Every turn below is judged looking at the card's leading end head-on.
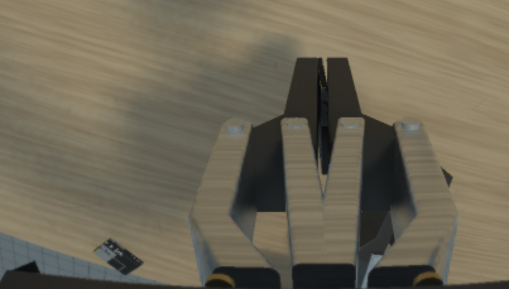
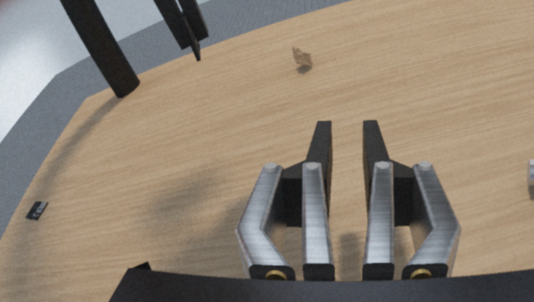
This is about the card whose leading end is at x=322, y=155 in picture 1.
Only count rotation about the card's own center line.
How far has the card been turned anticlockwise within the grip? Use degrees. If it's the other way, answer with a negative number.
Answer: -4
